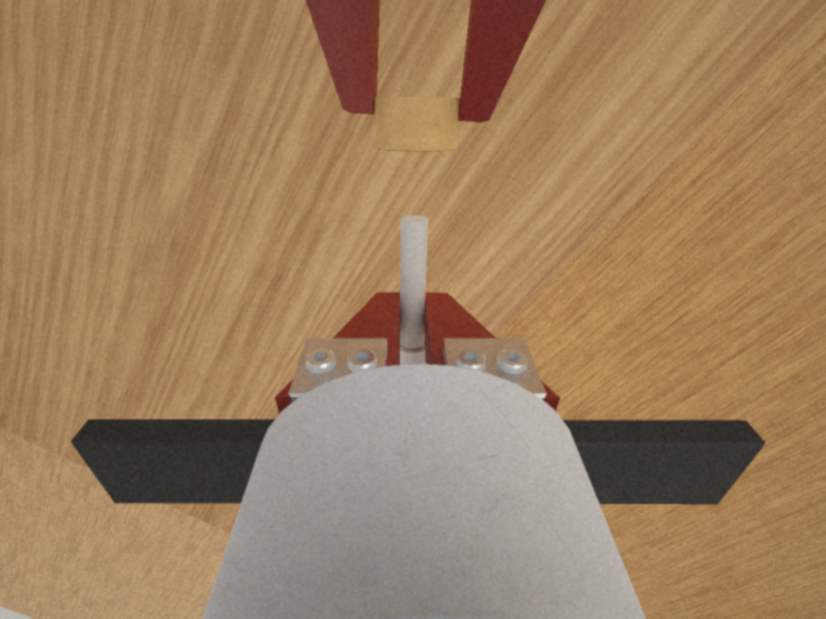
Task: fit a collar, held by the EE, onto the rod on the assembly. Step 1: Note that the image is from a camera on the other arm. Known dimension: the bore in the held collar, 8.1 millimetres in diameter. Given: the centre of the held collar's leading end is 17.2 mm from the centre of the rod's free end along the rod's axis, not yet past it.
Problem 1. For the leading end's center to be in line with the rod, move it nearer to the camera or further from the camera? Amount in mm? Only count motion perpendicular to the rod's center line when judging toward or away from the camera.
0.2 mm further

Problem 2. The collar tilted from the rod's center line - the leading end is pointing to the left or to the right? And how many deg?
0°

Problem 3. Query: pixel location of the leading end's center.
[416, 148]

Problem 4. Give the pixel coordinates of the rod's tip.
[414, 218]

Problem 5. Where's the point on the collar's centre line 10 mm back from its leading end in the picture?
[416, 102]

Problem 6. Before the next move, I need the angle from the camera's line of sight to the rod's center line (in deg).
77

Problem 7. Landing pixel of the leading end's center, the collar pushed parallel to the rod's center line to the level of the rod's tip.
[414, 218]

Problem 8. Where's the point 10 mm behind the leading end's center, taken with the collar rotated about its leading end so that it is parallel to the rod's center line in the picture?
[417, 102]

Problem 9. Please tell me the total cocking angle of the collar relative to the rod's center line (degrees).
0
